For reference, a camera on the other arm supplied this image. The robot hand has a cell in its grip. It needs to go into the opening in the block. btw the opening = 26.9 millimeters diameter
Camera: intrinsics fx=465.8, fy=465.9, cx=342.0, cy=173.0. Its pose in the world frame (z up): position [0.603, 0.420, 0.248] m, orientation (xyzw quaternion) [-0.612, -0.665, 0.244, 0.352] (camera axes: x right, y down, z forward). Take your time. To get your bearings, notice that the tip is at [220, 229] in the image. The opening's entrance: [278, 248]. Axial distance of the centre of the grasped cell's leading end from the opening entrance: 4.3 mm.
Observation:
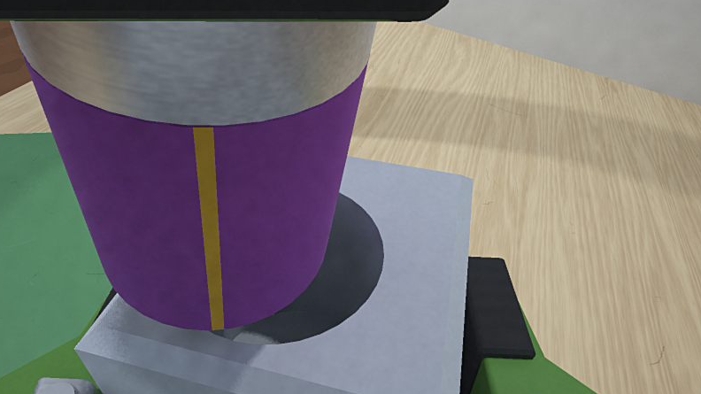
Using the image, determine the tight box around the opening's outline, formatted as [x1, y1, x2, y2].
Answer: [169, 181, 383, 343]

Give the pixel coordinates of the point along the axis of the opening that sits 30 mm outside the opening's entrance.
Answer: [253, 15]

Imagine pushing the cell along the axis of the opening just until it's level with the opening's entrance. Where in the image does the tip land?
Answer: [225, 253]

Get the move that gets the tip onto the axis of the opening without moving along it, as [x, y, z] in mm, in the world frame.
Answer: [-0.9, 6.5, 1.0]

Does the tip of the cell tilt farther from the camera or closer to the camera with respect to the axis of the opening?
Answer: farther

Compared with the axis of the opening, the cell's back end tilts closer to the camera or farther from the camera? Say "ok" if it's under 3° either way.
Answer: closer

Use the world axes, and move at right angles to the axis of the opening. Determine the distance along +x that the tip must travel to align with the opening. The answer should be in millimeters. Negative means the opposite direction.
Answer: -0.9

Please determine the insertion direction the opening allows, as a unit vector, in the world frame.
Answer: [0.02, 0.16, -0.99]
